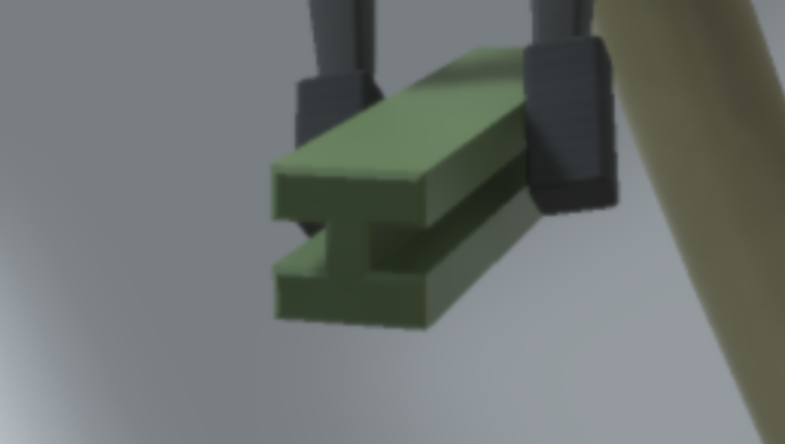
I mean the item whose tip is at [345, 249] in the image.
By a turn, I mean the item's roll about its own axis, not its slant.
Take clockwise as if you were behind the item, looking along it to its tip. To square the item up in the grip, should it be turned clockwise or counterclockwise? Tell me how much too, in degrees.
Clockwise, 9°
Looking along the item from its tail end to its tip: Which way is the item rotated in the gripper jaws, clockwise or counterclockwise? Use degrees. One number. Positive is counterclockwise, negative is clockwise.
+9
